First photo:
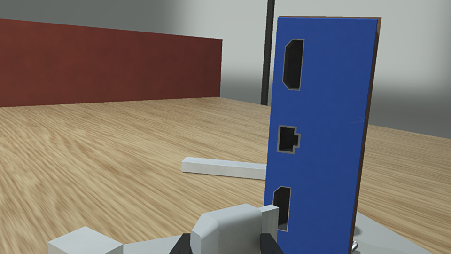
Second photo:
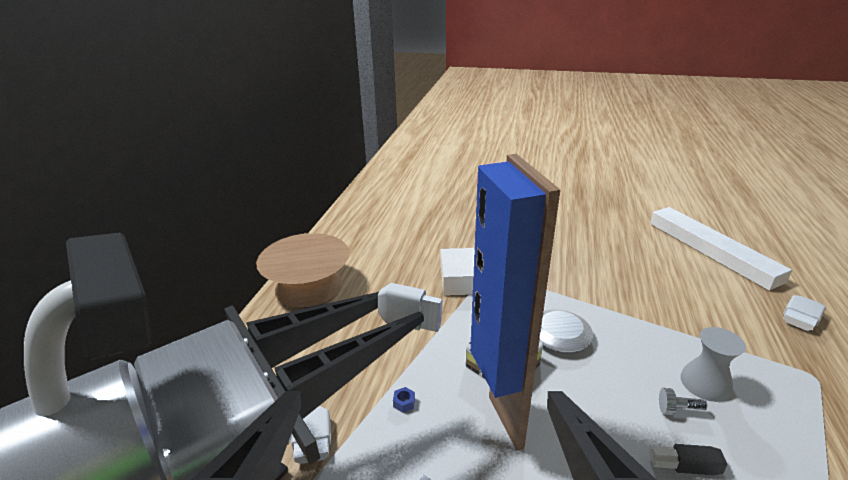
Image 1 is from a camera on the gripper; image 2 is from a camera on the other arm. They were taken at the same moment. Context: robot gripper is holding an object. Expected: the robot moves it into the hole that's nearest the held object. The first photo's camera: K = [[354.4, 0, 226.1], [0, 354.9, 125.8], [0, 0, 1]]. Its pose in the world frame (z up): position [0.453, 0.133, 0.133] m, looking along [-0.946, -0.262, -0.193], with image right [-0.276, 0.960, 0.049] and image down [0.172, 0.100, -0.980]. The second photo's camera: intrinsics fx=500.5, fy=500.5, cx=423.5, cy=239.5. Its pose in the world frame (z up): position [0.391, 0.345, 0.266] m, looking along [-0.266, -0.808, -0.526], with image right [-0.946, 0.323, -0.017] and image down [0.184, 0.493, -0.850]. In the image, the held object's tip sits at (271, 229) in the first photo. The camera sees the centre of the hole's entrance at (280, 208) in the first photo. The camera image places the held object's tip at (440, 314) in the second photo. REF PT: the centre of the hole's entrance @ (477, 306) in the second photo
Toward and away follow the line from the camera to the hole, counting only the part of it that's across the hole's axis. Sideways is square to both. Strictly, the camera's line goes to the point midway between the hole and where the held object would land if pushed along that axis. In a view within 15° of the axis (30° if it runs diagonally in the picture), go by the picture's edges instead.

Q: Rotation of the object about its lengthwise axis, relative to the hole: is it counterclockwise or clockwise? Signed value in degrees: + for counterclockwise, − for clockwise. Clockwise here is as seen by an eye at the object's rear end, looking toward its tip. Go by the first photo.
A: 3
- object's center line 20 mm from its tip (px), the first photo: (237, 240)
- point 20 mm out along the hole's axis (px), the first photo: (273, 225)
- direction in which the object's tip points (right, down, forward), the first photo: [0.78, -0.04, 0.63]
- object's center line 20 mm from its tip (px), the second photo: (410, 307)
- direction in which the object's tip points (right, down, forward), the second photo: [0.96, 0.18, -0.23]
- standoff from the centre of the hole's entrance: 25.0 mm
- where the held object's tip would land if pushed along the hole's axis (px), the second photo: (477, 306)
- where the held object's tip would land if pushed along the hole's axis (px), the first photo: (280, 208)
